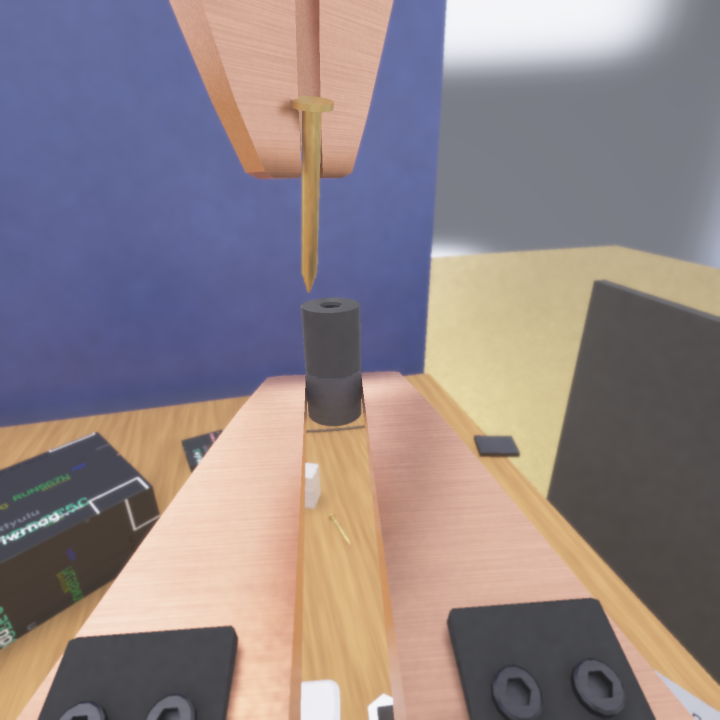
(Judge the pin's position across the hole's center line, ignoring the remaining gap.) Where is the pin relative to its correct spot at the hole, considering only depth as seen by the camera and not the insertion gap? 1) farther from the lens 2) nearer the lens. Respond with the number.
1

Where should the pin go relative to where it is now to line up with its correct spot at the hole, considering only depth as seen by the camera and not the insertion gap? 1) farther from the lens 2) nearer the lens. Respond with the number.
2

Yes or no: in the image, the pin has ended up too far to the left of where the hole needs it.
Yes

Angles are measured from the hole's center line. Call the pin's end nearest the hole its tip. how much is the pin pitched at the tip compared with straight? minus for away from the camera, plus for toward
-18°

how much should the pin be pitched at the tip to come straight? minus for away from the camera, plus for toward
+18°

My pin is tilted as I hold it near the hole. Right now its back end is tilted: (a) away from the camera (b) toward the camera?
b

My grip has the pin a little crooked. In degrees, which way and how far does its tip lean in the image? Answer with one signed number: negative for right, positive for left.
4°

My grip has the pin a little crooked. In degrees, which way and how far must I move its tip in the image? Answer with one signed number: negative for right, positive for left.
-4°

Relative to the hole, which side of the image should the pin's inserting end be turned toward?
Right
